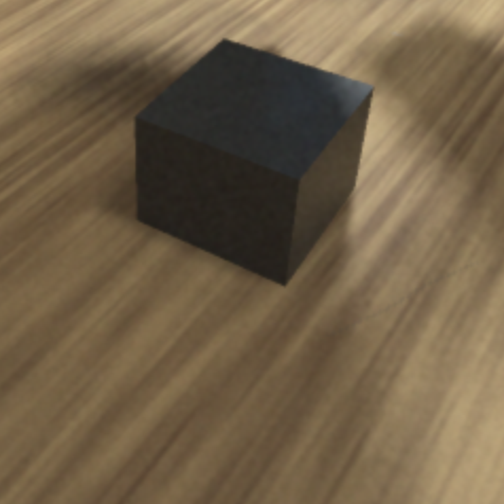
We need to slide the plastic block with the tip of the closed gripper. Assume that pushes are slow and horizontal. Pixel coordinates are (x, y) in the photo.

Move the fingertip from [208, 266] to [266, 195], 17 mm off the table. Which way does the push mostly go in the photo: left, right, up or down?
up

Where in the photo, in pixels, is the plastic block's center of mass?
[252, 154]

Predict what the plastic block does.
It slides, and turns counterclockwise by about 25° (seen from above).
